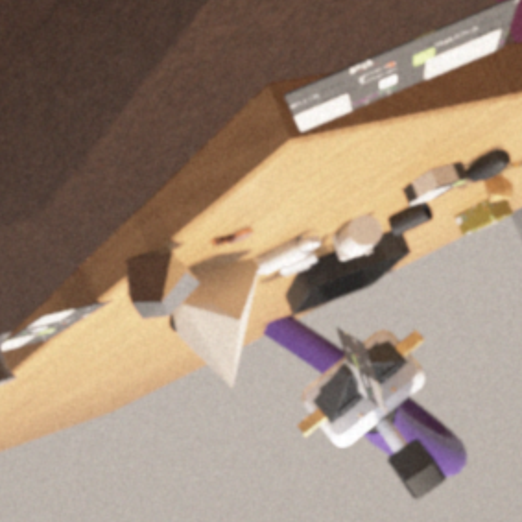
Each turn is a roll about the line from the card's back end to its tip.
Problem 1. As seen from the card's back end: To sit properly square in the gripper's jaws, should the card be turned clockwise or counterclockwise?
Clockwise
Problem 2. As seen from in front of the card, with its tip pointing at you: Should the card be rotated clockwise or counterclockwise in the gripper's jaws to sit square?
Counterclockwise
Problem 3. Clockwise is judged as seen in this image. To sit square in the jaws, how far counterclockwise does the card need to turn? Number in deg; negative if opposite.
18
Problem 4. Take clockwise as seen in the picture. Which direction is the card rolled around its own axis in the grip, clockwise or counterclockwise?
Clockwise
